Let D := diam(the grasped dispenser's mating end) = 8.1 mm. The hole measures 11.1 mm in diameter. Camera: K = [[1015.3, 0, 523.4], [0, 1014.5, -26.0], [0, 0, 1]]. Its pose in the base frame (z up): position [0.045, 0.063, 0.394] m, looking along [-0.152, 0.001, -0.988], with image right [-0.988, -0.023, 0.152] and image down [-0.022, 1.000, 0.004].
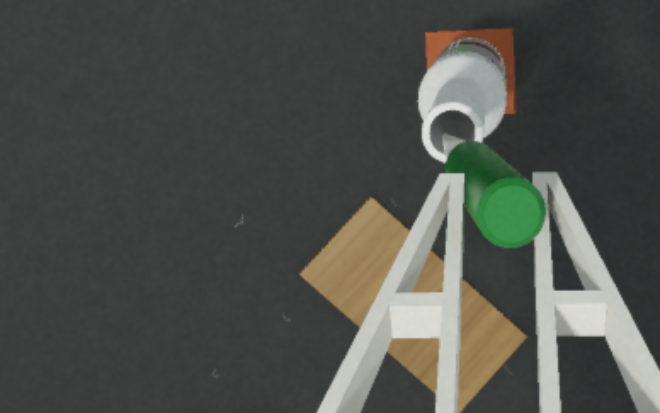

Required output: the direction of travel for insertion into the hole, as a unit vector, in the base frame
[-0.13, -0.01, -0.99]

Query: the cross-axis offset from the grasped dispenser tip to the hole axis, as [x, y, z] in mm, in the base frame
[-1.6, -0.8, 0.2]

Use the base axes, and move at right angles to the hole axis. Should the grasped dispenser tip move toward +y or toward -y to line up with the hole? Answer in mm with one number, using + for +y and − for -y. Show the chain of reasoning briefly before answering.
Move to the right ≈ 1.6 mm, along [-0.99, -0.02, 0.13]
Move toward the bottom of the picture ≈ -0.8 mm, along [-0.02, 1.00, -0.01]
y: 1.6 × -0.02 + -0.8 × 1.0 = -0.8 mm
Answer: -0.8

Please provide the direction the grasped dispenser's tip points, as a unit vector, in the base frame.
[0.01, 0.06, -1.00]

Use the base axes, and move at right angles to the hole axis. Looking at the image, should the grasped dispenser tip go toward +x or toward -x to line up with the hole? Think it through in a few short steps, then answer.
Move to the right ≈ 1.6 mm, along [-0.99, -0.02, 0.13]
Move toward the bottom of the picture ≈ -0.8 mm, along [-0.02, 1.00, -0.01]
x: 1.6 × -0.99 + -0.8 × -0.02 = -1.6 mm
Answer: -x

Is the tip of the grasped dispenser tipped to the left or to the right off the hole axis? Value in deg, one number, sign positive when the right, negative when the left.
-8

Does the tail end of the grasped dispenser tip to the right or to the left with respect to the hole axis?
Right

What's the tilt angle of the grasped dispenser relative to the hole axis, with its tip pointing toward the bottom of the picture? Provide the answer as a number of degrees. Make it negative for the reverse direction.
+4

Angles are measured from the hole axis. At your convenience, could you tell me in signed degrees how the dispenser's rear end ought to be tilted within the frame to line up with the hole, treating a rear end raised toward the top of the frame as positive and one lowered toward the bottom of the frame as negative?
-4°

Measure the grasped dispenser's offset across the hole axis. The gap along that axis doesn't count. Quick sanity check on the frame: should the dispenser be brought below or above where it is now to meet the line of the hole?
Above

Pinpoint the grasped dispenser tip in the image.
(445, 137)

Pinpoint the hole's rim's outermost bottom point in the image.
(452, 156)

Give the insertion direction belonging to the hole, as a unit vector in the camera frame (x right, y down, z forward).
[-0.02, -0.01, 1.00]

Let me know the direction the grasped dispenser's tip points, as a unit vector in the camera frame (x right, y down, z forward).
[-0.16, 0.06, 0.98]

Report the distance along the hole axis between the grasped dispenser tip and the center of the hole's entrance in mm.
Hard to tell when looking along the axis: roughly 0 to 8 mm. A look from the side would settle it.

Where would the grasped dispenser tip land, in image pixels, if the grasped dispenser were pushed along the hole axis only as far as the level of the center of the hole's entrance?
(445, 136)
